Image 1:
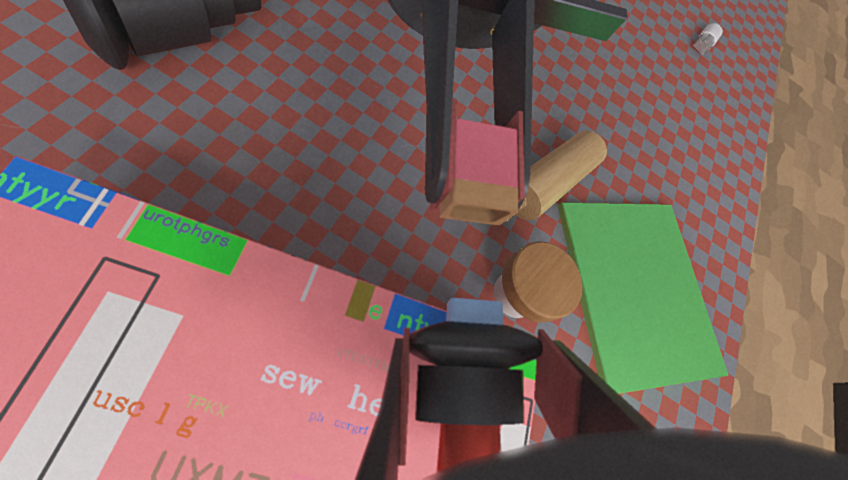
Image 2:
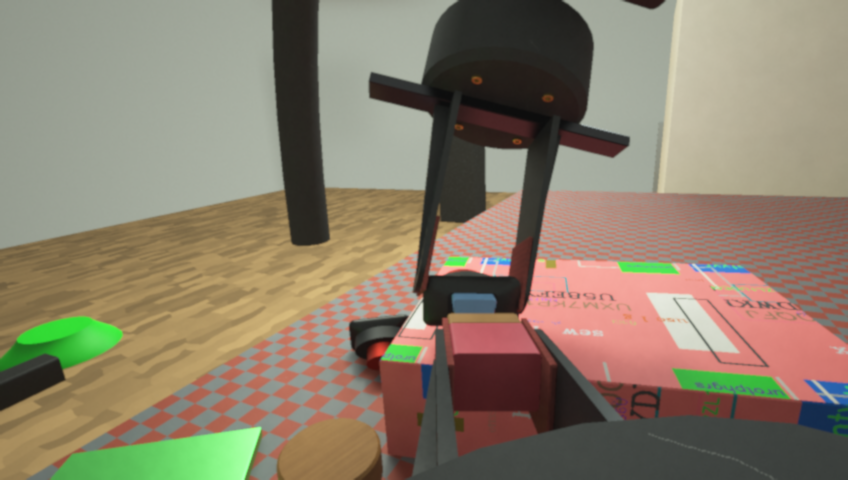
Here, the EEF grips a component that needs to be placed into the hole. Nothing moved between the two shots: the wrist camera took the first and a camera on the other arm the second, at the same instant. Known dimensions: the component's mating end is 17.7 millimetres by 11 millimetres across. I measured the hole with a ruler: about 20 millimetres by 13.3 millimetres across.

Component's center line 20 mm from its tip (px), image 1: [471, 365]
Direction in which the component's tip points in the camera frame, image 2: [0.00, 0.17, -0.99]
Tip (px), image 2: [474, 312]
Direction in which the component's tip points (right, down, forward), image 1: [0.05, -0.96, 0.27]
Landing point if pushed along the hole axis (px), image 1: [474, 215]
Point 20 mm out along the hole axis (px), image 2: [475, 316]
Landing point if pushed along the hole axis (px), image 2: [484, 342]
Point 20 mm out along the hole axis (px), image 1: [477, 271]
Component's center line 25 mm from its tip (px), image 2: [468, 294]
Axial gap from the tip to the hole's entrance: 30.0 mm
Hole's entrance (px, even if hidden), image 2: [481, 337]
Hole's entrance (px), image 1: [477, 214]
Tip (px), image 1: [472, 301]
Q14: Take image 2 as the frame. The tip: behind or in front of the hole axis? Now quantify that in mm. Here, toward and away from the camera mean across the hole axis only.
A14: 1.8 mm behind
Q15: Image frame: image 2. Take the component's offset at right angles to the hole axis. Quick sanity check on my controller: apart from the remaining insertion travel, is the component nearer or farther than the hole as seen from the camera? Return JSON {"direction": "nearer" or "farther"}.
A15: {"direction": "farther"}
